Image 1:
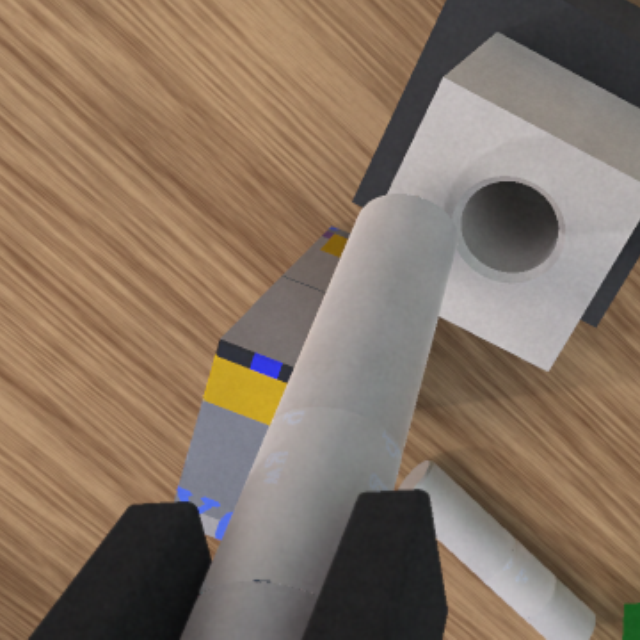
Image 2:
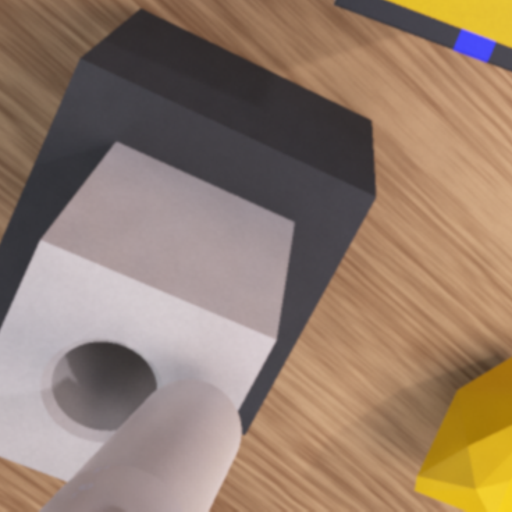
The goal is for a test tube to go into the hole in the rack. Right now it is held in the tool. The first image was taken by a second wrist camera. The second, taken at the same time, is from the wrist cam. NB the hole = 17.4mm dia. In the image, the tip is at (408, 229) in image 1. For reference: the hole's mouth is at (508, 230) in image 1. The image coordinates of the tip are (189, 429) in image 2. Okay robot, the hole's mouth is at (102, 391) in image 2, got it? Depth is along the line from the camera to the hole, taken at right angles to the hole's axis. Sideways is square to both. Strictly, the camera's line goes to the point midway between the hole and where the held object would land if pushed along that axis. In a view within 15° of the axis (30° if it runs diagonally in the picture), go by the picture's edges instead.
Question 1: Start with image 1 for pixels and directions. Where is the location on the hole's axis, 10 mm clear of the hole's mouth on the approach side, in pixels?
(497, 254)
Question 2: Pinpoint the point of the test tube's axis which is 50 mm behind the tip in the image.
(312, 512)
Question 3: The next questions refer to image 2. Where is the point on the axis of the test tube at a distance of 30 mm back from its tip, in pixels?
(140, 500)
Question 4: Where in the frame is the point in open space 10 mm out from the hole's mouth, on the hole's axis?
(85, 428)
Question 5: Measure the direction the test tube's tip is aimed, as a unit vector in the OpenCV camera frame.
[-0.03, 0.01, 1.00]
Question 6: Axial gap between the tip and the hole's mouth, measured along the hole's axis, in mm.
7 mm
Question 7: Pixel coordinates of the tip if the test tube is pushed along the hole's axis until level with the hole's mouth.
(197, 403)
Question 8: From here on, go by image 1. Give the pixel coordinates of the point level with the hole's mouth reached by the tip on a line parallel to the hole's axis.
(420, 213)
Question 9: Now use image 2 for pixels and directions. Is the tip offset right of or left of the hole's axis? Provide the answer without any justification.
Right
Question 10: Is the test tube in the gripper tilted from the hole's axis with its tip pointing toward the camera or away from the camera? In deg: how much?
Away, 17.3°
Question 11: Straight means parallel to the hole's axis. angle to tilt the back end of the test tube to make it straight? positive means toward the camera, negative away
-17.3°
